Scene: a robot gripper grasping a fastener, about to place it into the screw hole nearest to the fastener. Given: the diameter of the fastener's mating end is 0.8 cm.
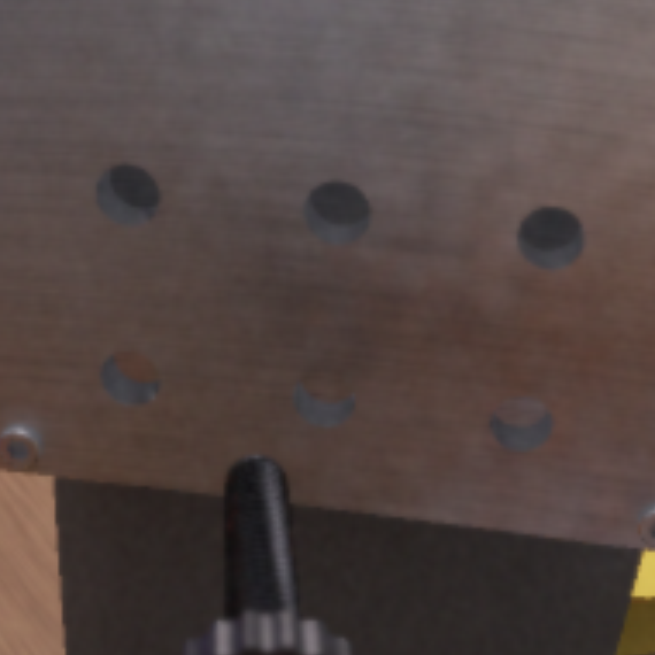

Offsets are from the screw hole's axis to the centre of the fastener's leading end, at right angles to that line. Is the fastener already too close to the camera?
No

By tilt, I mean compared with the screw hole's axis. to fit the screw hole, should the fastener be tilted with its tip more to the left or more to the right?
right

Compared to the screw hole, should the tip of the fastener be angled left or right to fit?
Right.

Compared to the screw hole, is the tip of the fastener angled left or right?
Left.

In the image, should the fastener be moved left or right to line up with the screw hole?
Right

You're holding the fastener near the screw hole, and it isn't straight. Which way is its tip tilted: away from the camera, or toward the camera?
away

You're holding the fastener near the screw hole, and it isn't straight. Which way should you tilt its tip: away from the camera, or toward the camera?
toward
